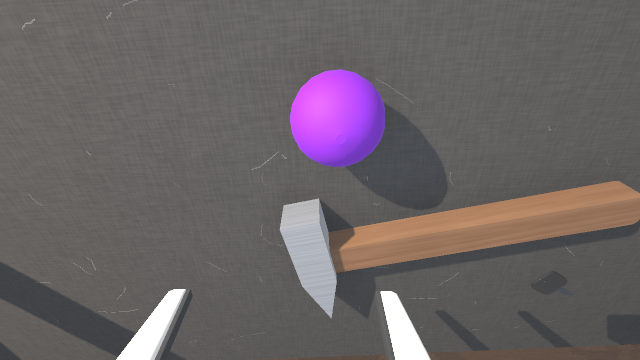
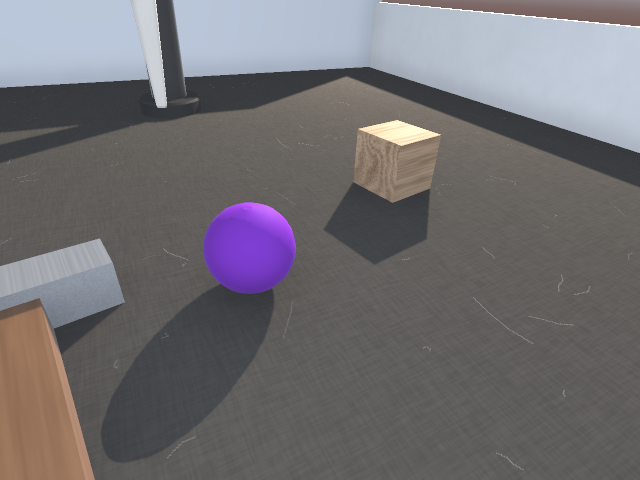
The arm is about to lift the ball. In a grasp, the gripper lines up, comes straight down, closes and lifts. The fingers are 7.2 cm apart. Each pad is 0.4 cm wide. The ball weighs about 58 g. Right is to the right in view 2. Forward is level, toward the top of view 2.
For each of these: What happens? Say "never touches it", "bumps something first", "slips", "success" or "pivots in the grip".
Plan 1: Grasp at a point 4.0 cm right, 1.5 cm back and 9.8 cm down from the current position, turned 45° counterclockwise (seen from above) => success
